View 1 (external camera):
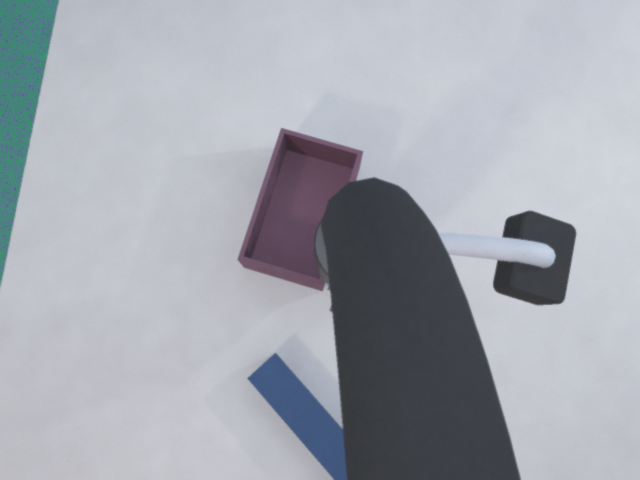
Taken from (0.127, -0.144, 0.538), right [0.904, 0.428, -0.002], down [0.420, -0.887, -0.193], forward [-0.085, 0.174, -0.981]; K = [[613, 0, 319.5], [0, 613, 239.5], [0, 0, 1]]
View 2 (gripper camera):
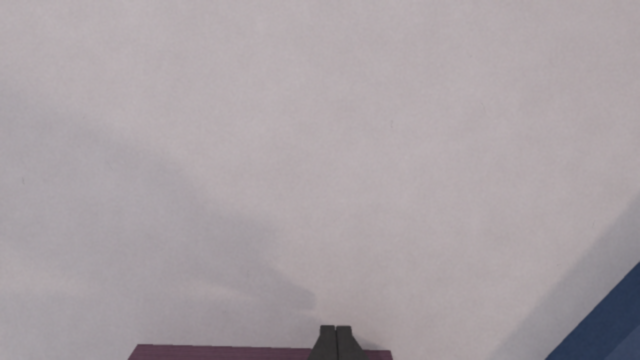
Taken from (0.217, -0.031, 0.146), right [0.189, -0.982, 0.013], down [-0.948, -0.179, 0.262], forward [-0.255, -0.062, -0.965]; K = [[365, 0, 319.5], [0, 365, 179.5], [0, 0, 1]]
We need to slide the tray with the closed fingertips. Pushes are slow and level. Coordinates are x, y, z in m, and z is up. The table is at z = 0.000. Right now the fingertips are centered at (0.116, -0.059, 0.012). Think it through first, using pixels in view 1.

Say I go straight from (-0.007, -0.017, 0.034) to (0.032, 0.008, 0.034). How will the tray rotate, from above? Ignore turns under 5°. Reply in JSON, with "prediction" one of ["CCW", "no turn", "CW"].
Center of mass: (302, 212)
Path: (243, 156) to (297, 150)
Looking along the push, its line passes 0.051 m left of the center of mass.
Pushing on the left turns it clockwise.
Answer: {"prediction": "CW"}
